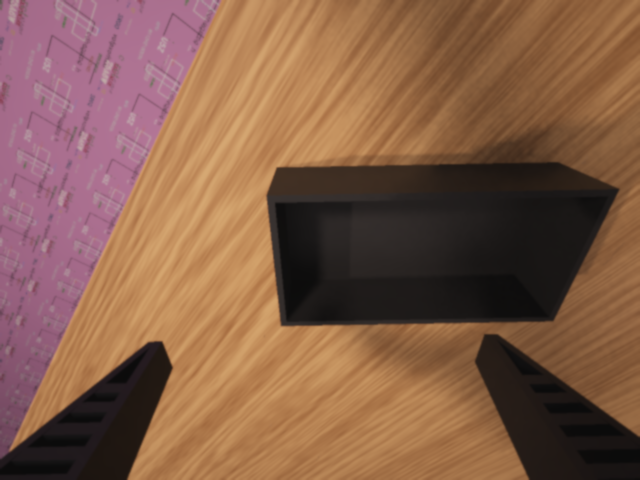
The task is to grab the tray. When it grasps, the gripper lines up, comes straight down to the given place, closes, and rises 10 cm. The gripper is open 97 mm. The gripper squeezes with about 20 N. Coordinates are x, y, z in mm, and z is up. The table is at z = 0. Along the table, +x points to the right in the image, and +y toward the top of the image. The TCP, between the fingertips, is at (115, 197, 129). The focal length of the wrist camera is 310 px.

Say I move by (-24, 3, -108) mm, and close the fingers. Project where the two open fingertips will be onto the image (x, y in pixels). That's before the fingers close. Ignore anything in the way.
(200, 203) and (360, 200)

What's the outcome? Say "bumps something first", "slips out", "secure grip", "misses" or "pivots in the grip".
secure grip

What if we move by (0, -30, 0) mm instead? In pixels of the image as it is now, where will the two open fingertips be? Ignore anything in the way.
(188, 411) and (457, 405)
